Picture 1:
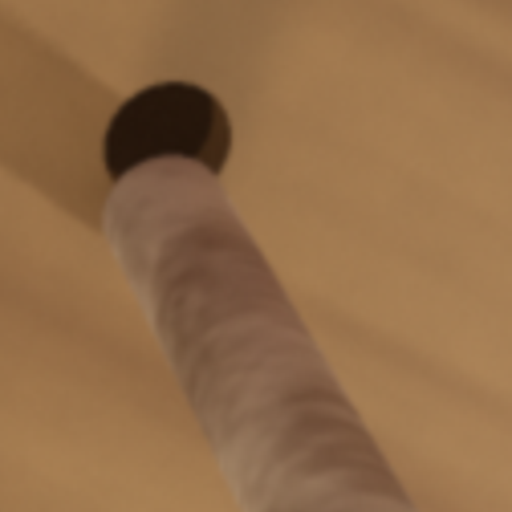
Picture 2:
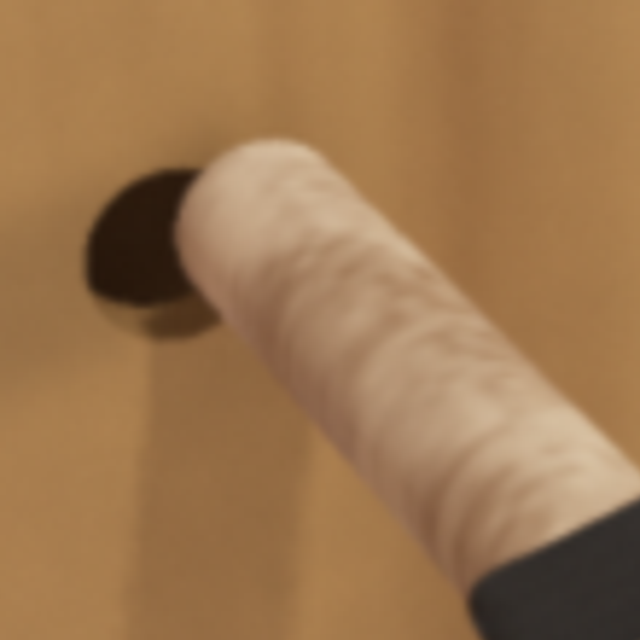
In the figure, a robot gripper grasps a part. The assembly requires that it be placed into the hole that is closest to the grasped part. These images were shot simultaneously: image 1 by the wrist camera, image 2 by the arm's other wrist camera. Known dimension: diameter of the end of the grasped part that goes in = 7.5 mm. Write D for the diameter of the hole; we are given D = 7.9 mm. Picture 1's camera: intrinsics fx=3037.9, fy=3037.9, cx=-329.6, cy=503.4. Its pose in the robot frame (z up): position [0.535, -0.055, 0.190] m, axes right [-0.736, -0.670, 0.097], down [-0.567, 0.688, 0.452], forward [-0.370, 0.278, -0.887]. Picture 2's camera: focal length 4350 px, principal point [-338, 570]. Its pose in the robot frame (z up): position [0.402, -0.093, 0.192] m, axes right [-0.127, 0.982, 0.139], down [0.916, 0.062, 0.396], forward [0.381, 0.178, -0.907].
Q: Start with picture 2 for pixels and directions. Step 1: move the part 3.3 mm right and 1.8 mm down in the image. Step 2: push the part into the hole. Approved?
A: Not yet. That move goes the wrong way. Tilt the part's rear end 2 degrees left, pivoting on its leading end. Move the part 3.3 mm left and 1.8 mm down in the image. Then guide it straight in.
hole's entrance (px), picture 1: [167, 143]
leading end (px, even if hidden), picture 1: [162, 210]
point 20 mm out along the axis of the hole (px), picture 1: [256, 271]
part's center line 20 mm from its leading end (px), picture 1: [241, 354]
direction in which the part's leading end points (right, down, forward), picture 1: [-0.07, -0.48, 0.87]
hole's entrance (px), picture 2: [174, 255]
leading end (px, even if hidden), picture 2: [258, 220]
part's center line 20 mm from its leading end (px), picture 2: [415, 389]
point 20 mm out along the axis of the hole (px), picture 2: [301, 426]
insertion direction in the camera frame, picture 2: [-0.14, -0.40, 0.91]
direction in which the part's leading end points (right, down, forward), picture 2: [-0.18, -0.40, 0.90]
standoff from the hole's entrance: 1.3 mm
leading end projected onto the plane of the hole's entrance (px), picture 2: [250, 210]
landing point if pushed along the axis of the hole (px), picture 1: [157, 201]
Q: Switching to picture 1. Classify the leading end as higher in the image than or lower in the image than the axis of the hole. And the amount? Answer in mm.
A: 3.7 mm lower
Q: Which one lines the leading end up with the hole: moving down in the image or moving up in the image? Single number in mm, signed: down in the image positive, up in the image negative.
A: -3.7
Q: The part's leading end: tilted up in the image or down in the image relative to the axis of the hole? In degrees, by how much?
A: 2 degrees up
